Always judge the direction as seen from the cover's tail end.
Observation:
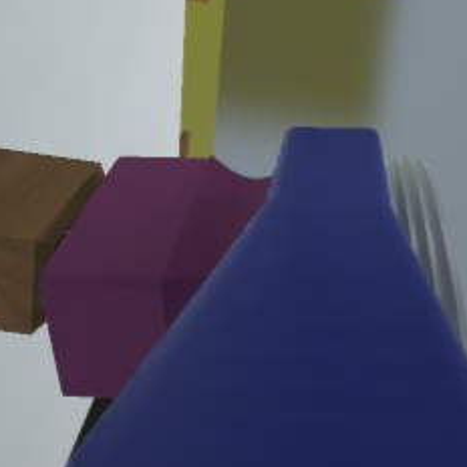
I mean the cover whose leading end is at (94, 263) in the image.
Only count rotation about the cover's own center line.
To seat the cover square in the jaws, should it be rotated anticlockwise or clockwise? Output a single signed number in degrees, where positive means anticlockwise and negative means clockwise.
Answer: -7.2

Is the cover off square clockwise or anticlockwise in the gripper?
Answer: Anticlockwise
